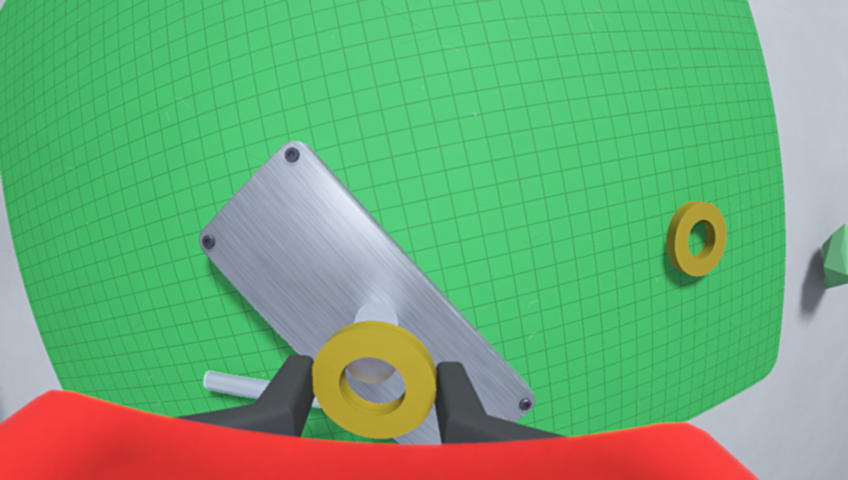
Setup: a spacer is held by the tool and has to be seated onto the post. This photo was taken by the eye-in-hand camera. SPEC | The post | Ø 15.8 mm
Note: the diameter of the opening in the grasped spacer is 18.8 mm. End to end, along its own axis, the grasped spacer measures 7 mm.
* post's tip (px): (371, 360)
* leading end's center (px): (376, 376)
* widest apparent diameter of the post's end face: 53 px
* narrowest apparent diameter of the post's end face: 47 px
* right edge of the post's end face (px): (397, 363)
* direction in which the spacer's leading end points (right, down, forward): [0.08, -0.14, 0.99]
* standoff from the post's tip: 3.5 mm
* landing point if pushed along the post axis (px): (377, 370)
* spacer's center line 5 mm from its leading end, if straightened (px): (375, 384)
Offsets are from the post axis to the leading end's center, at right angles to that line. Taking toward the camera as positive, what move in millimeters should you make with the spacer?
3.2 mm
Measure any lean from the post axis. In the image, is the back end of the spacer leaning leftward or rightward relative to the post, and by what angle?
Leftward, 8.2°
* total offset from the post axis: 3.8 mm
